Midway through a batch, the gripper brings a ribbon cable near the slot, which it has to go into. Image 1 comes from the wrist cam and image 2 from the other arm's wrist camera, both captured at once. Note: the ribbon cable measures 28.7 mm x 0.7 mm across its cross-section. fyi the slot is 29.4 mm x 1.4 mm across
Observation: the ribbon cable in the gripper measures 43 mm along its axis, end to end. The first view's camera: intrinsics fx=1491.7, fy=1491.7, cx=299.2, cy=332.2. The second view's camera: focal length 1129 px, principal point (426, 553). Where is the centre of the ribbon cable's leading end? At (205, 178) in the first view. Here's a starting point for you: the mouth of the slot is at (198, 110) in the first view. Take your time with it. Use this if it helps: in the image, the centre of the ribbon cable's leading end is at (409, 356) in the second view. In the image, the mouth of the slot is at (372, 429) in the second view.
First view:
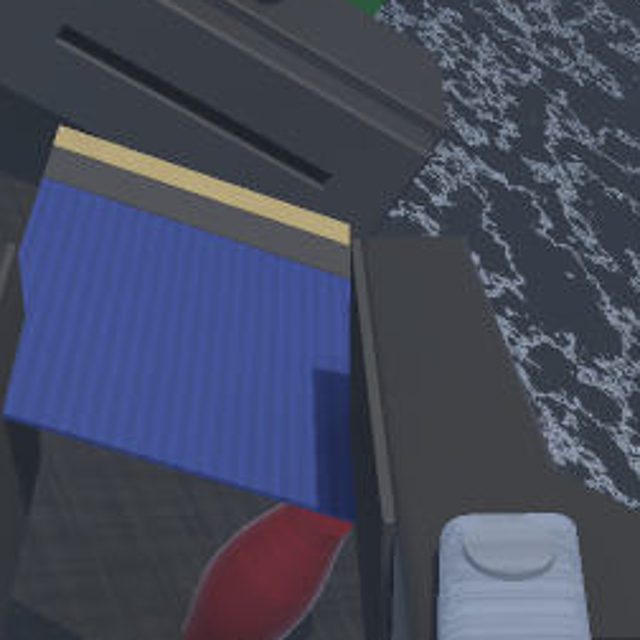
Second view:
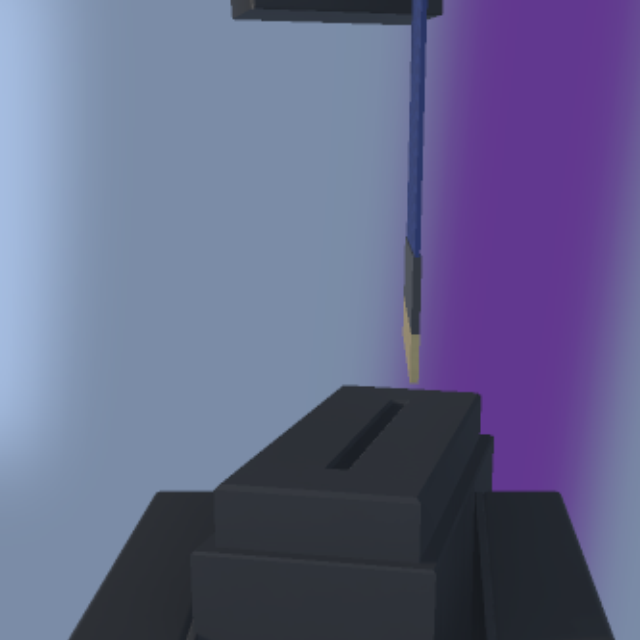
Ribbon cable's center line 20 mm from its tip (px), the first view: (191, 291)
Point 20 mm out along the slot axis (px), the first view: (183, 210)
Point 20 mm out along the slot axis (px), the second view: (376, 205)
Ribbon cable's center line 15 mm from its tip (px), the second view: (414, 187)
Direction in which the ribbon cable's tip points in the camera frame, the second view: [-0.03, 0.95, 0.32]
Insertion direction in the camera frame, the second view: [-0.03, 0.95, 0.32]
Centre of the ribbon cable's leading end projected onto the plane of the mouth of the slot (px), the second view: (407, 425)
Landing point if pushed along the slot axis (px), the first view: (209, 147)
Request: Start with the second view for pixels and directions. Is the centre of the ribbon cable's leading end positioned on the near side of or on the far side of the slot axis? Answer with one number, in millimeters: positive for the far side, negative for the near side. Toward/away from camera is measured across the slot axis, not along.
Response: +2.4
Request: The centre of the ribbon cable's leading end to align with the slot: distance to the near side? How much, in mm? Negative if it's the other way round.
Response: +2.4
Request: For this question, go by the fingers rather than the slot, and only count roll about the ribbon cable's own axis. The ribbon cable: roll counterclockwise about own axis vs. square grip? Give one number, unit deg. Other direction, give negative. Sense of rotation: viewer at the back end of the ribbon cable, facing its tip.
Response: -21
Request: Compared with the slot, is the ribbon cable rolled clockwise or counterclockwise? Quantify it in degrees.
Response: Counterclockwise, 11°
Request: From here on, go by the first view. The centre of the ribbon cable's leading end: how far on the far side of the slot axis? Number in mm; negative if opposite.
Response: +3.8
